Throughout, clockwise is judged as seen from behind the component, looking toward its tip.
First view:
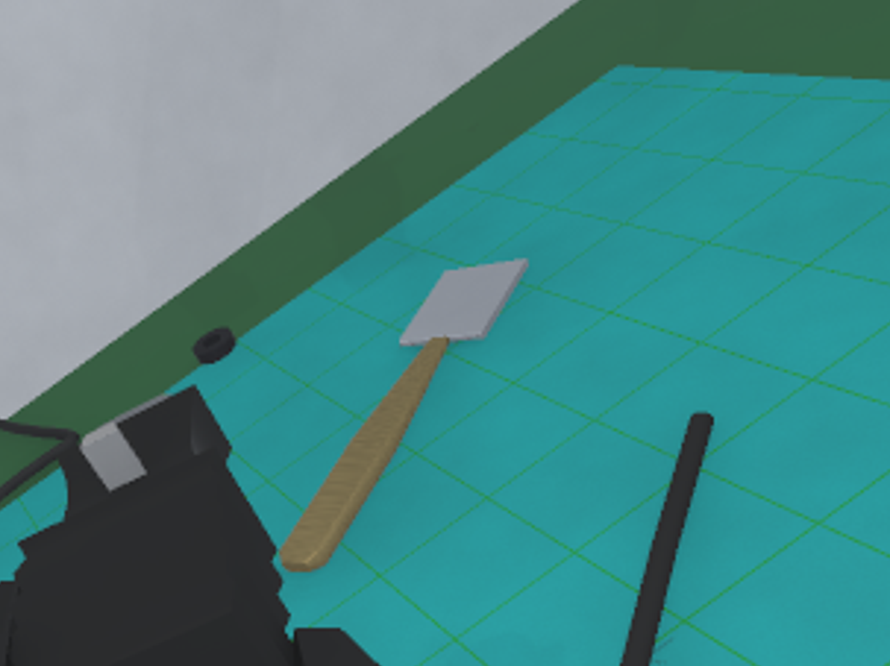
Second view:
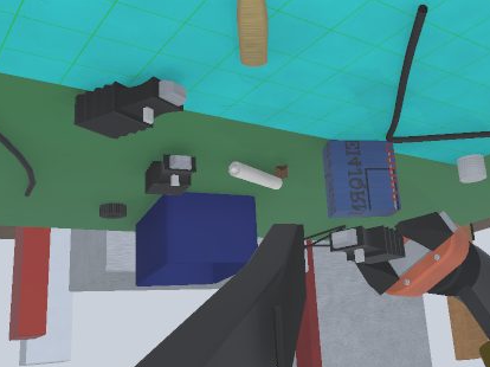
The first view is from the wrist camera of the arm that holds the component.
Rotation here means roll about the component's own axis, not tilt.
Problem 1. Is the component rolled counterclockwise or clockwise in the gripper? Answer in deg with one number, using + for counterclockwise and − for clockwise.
29

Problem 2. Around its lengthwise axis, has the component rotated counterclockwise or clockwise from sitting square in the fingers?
counterclockwise
